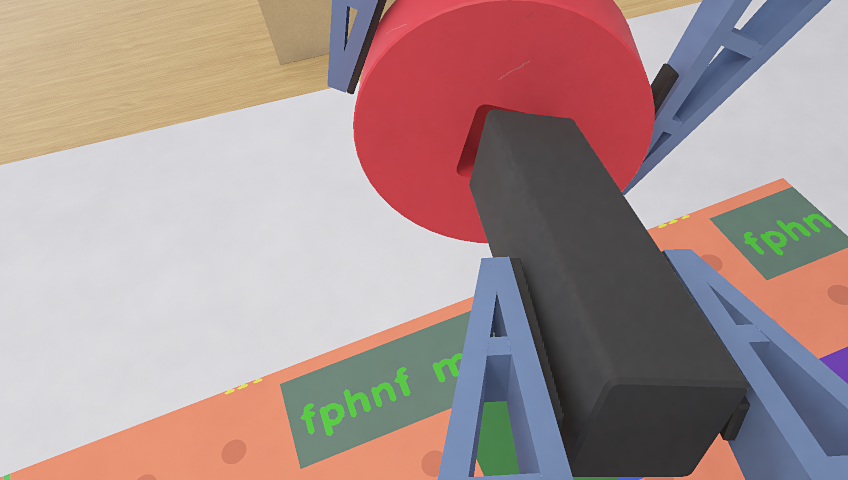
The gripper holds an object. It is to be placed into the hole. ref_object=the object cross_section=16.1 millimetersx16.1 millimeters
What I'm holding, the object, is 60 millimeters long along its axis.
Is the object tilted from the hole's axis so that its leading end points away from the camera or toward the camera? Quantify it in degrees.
7° away

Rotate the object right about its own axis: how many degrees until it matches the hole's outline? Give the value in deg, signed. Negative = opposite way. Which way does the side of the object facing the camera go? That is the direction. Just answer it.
3

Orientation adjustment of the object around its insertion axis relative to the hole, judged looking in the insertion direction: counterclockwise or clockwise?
clockwise

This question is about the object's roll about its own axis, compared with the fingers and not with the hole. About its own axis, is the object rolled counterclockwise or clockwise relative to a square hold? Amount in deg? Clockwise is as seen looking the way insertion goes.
11° clockwise

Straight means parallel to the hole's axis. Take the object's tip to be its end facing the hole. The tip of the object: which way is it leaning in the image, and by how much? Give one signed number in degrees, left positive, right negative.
11°

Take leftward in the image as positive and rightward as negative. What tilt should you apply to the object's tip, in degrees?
-11°

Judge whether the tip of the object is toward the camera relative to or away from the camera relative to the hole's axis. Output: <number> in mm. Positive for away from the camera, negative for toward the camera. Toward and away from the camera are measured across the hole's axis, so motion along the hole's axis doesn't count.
-3

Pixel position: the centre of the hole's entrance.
(509, 149)

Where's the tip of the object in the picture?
(520, 153)

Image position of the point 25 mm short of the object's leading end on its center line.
(560, 236)

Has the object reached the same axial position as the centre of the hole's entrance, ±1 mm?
No

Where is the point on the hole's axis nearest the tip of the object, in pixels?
(511, 168)

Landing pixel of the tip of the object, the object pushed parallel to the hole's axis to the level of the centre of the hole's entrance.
(518, 134)

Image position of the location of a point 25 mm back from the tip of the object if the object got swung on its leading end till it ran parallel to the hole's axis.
(529, 255)
